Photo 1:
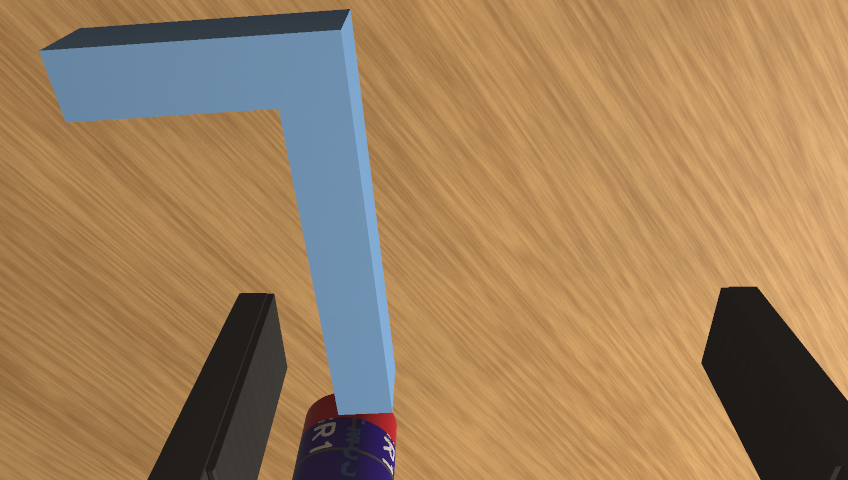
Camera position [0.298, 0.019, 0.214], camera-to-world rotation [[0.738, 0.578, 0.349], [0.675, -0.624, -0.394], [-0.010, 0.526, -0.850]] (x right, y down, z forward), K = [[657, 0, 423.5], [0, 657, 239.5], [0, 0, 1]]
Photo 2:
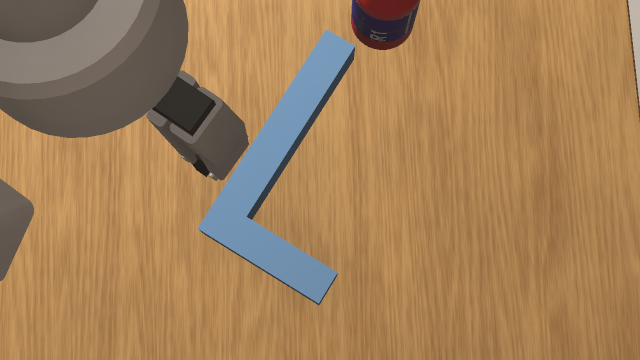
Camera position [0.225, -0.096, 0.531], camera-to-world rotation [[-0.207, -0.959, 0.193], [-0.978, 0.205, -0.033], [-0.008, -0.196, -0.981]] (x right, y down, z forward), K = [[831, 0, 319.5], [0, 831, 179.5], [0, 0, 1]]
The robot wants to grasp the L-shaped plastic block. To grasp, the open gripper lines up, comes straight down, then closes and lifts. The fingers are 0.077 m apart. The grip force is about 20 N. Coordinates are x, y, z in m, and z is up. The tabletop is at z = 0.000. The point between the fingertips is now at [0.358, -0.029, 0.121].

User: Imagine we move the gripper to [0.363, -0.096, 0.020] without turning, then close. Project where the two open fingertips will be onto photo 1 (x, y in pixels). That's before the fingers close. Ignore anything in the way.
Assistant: [237, 261] and [455, 258]

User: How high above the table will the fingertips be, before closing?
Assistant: 0.020 m

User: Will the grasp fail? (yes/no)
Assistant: no

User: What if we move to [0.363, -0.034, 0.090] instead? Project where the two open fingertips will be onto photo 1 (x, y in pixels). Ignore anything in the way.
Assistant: [316, 266] and [657, 261]

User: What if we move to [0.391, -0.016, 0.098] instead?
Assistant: [461, 308] and [814, 304]

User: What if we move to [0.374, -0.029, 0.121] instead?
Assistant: [351, 377] and [761, 372]

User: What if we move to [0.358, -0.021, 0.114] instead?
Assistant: [316, 280] and [736, 274]

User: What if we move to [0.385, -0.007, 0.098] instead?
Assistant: [467, 267] and [833, 262]
